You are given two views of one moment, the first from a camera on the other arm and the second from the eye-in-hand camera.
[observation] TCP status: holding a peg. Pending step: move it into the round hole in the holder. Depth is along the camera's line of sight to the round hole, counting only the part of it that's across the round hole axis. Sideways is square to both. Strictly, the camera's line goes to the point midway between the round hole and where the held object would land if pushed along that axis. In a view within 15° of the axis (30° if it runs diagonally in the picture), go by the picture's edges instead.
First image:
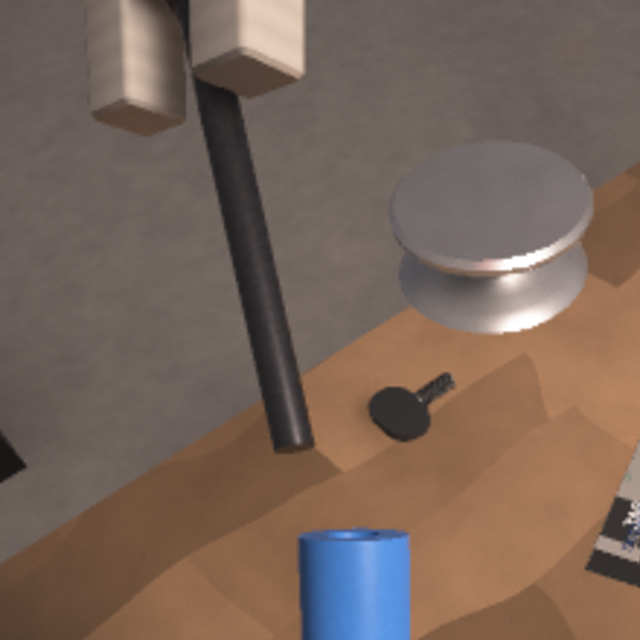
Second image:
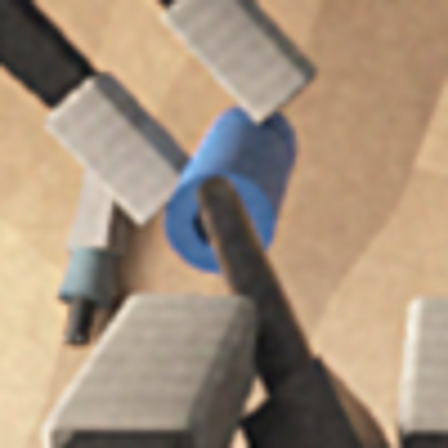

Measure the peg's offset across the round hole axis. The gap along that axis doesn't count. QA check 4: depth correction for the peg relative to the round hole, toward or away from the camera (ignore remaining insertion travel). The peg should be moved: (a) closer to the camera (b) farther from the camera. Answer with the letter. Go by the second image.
b

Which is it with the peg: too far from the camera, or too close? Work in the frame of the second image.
Too close to the camera, 6.8 mm.

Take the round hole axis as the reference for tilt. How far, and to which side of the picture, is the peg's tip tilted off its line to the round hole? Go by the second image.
14° to the left

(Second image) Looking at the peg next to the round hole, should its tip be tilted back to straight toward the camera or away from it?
Its tip should be tilted back toward the camera.
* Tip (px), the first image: (294, 448)
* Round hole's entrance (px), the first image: (353, 534)
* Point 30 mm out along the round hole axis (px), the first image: (346, 259)
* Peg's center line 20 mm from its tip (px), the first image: (254, 266)
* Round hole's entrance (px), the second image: (219, 224)
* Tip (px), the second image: (216, 195)
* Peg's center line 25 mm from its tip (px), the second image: (252, 281)
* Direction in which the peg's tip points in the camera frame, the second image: [-0.34, -0.25, 0.91]
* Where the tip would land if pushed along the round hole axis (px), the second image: (229, 167)
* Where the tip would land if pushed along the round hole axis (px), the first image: (298, 539)
